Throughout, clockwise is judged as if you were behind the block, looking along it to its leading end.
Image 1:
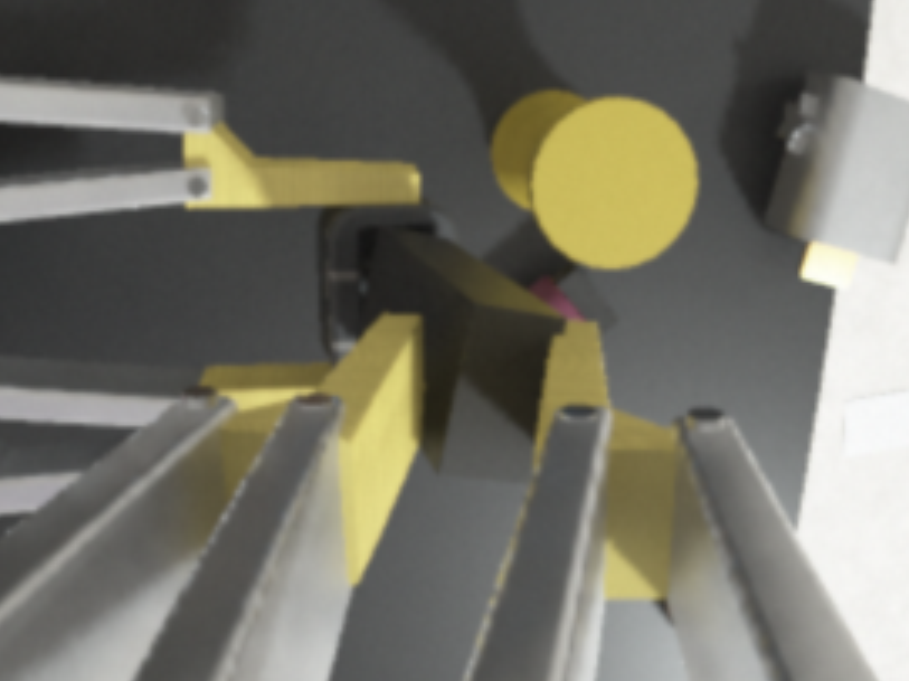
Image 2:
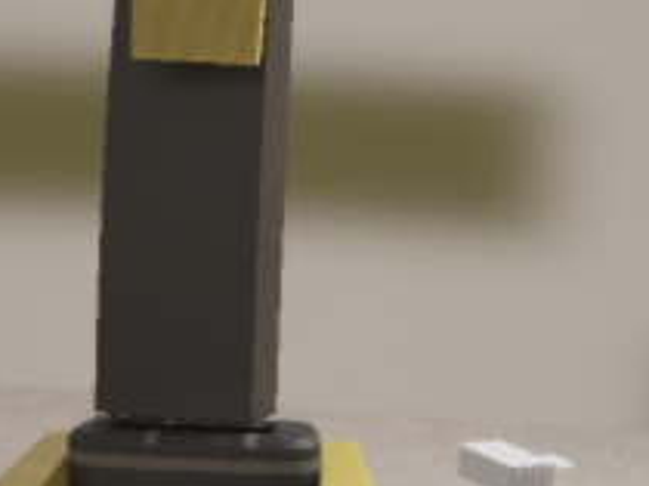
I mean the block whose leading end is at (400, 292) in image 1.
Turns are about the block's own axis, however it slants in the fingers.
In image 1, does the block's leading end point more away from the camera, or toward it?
away
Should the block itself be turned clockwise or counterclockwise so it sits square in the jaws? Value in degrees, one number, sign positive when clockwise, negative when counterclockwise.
-12.8
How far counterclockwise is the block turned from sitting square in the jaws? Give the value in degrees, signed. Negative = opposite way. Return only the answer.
-12.8
